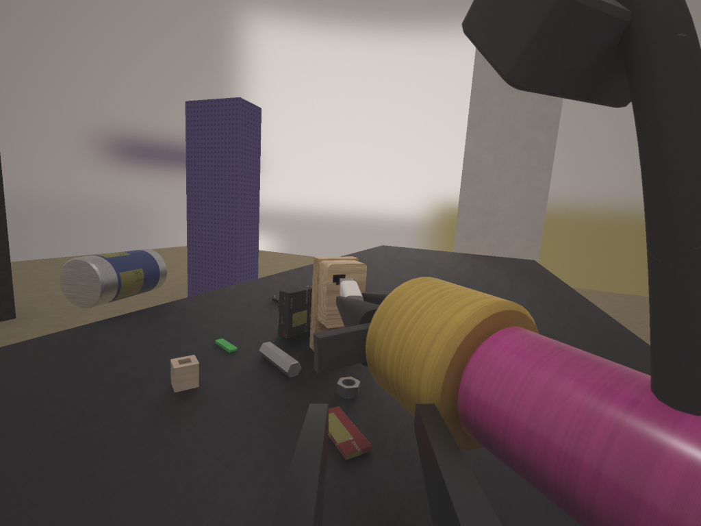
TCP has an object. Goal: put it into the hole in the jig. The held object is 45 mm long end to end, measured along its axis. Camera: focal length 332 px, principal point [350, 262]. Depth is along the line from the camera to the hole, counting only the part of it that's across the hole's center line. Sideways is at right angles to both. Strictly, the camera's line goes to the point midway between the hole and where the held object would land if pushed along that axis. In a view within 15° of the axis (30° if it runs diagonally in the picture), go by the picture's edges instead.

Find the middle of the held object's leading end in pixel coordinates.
[346, 281]

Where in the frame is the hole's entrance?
[339, 278]

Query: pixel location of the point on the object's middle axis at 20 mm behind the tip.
[349, 291]

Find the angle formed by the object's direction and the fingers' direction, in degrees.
21

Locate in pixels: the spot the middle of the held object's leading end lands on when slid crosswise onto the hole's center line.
[346, 281]

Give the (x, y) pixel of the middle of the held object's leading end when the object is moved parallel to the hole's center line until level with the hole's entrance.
[339, 278]

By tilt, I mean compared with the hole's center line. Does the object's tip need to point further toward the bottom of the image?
Yes

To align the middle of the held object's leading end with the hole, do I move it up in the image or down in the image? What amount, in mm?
0 mm

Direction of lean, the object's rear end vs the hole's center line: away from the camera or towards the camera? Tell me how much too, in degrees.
14 deg towards

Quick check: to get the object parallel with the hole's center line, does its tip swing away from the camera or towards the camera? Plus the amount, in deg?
14 deg towards

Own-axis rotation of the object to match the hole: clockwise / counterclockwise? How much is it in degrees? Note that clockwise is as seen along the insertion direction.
4 deg clockwise
